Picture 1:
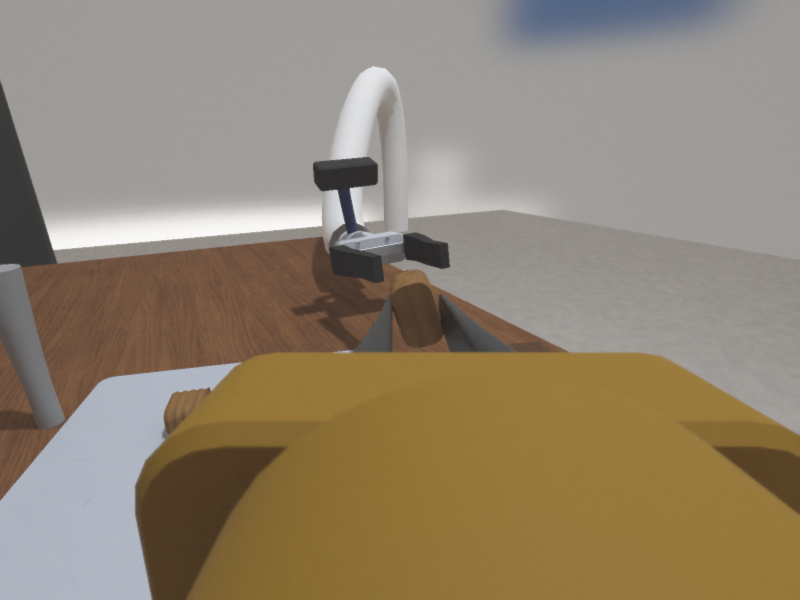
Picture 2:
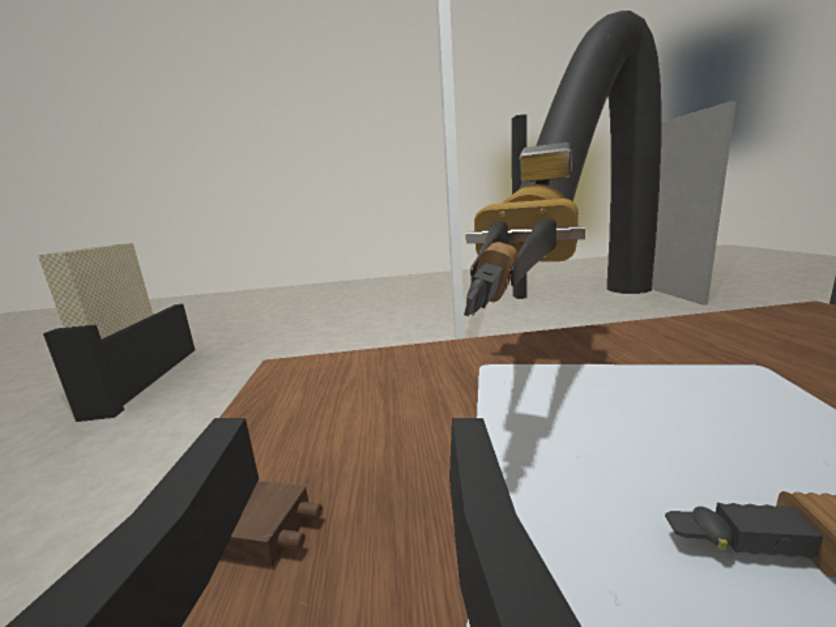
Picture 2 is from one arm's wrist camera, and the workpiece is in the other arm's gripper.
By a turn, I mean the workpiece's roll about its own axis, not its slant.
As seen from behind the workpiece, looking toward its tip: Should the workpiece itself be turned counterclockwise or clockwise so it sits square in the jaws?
clockwise
